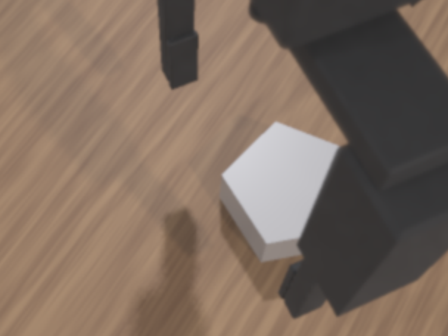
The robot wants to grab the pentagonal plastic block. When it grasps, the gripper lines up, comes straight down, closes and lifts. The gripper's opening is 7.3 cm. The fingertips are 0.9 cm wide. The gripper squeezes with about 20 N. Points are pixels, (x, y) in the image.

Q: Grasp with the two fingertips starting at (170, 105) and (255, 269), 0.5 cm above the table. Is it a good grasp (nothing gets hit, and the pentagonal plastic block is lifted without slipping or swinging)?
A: No
